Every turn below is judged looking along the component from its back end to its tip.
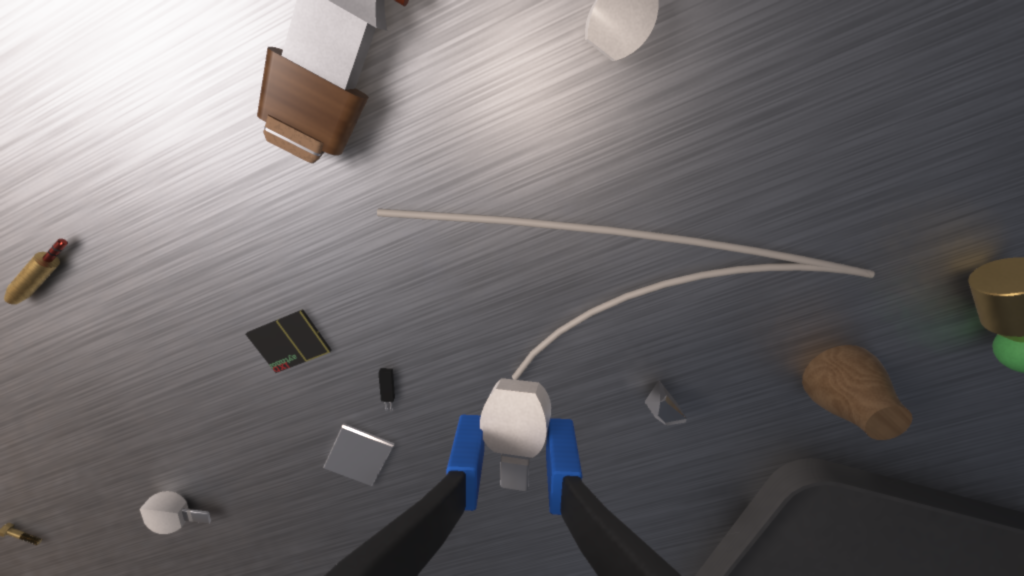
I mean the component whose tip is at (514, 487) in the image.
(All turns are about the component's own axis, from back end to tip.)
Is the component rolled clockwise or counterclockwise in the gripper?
Clockwise
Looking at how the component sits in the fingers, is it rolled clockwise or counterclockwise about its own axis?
Clockwise
